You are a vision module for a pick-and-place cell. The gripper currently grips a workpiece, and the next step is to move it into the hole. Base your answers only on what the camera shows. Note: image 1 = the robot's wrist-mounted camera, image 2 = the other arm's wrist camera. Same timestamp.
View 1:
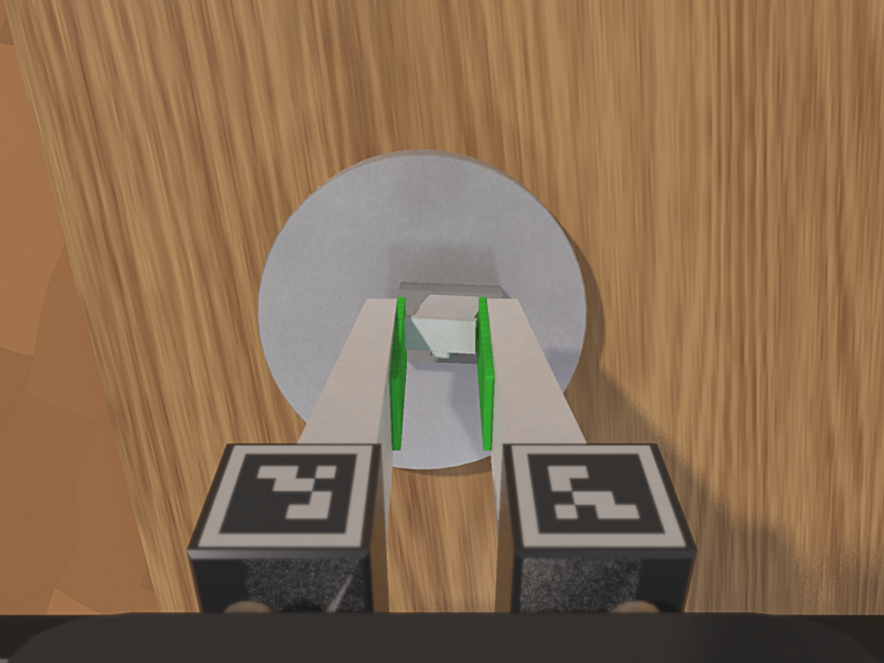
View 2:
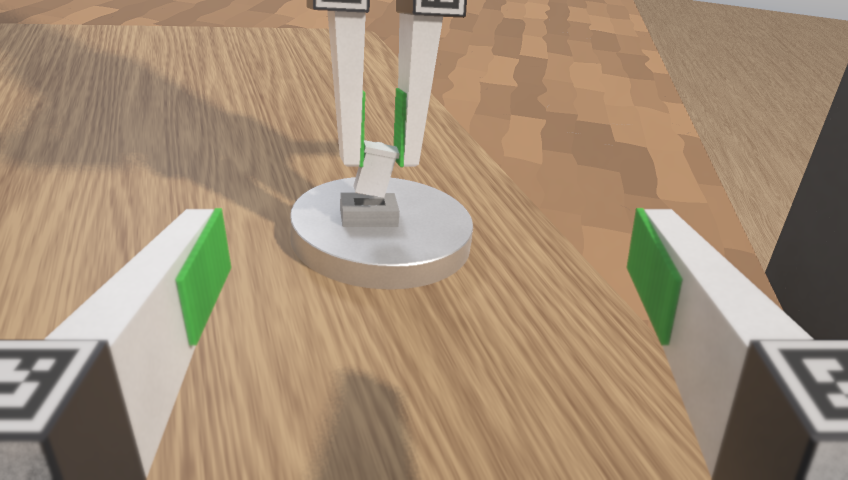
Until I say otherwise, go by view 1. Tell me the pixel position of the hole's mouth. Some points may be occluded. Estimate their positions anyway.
(449, 327)
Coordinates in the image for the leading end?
(458, 308)
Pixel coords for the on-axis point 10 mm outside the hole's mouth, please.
(449, 344)
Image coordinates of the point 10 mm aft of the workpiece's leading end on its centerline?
(447, 323)
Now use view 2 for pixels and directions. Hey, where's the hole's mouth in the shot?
(369, 201)
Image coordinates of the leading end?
(368, 192)
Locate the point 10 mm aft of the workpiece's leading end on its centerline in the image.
(375, 166)
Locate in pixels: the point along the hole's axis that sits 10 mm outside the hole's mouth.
(371, 176)
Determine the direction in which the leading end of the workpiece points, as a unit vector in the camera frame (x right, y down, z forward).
[-0.29, 0.84, 0.46]
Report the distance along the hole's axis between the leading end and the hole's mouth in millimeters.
6.9 mm
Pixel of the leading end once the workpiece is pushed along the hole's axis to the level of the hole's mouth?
(367, 209)
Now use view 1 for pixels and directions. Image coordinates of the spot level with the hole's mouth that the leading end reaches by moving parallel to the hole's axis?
(457, 298)
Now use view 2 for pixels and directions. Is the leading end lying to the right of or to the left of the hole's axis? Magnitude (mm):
left, 0.6 mm
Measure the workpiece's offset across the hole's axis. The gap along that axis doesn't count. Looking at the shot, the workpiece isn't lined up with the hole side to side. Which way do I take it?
Right
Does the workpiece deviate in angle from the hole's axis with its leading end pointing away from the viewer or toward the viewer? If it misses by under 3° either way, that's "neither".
neither
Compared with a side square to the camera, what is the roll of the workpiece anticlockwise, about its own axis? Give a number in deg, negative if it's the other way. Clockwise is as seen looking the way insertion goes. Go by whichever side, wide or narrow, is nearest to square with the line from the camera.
+15
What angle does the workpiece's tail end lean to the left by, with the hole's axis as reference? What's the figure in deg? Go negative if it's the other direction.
-11
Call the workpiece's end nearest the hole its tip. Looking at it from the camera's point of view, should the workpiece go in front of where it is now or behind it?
behind
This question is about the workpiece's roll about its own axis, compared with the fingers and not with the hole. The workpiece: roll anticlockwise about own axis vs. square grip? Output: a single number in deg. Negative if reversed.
0
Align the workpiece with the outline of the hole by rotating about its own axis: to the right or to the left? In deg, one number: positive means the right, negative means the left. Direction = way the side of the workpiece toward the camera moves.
-2
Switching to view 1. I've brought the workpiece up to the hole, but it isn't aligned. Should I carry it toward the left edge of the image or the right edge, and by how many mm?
The left edge, 1.9 mm
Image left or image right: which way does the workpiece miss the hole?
Image right
